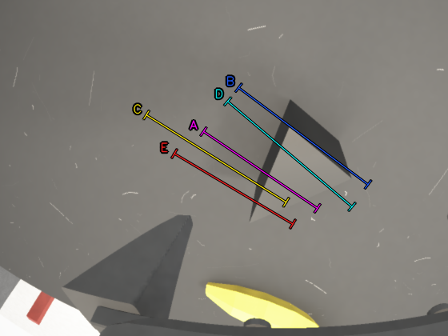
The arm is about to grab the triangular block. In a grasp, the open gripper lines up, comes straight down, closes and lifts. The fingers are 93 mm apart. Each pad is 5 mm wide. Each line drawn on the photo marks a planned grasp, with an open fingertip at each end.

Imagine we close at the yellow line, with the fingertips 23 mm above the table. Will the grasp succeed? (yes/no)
yes
